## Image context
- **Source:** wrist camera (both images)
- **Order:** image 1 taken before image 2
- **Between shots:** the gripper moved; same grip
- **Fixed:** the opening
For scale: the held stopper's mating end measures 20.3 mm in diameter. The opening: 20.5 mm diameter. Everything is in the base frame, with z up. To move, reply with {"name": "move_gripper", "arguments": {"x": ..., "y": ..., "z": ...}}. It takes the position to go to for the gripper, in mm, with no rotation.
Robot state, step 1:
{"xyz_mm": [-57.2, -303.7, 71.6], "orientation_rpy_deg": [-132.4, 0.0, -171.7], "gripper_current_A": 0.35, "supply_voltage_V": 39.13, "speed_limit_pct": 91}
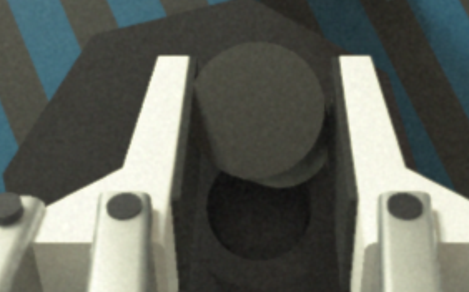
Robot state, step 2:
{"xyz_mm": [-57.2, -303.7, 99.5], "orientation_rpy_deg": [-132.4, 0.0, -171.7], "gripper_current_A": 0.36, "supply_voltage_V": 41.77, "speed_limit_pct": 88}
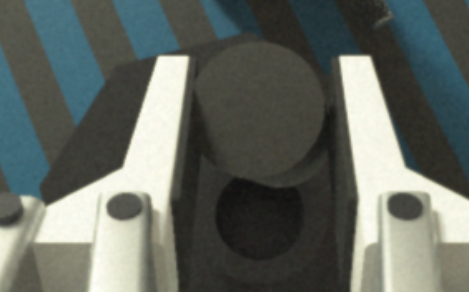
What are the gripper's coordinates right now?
[-57.2, -303.7, 99.5]
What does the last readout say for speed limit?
88%
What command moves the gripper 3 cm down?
{"name": "move_gripper", "arguments": {"x": -57.2, "y": -303.7, "z": 69.5}}
